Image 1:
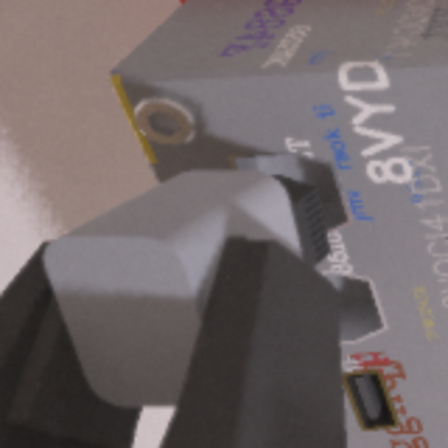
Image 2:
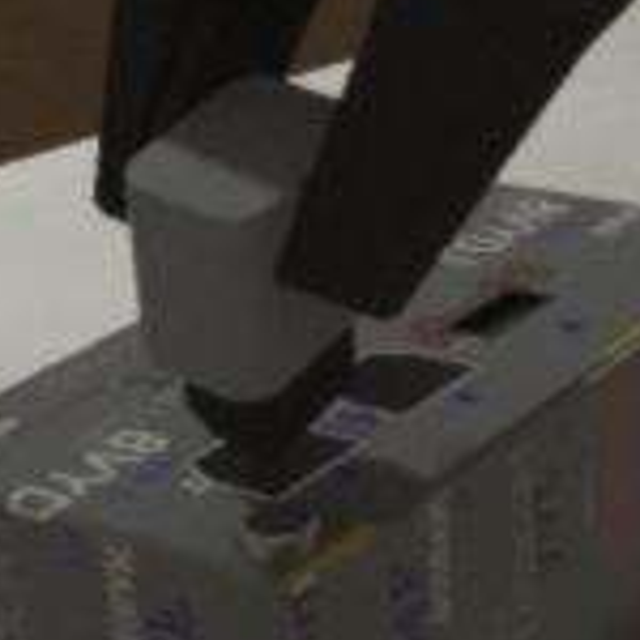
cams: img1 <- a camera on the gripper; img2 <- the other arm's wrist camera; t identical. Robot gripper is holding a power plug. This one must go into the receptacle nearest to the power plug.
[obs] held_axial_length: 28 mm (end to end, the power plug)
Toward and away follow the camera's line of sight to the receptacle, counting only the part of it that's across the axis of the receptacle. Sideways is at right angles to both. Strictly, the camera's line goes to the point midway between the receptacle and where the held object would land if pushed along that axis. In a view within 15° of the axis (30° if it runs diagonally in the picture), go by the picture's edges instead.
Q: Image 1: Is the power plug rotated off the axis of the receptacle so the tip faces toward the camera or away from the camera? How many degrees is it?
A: away, 4°
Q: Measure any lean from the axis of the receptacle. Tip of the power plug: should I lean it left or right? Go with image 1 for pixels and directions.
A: Left.
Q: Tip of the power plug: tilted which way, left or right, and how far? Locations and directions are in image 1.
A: 16° to the right
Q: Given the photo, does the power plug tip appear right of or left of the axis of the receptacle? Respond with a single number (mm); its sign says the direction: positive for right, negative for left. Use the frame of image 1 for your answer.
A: 0.0
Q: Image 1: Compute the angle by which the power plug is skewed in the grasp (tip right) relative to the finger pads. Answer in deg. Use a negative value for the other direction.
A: 0
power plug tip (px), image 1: [283, 220]
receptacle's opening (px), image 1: [295, 196]
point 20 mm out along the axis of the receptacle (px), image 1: [247, 290]
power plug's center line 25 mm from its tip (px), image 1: [153, 312]
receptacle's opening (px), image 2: [269, 457]
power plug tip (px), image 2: [265, 401]
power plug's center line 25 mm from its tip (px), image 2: [248, 172]
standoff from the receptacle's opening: 5.6 mm
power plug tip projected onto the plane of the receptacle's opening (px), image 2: [269, 457]
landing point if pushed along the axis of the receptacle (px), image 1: [295, 196]
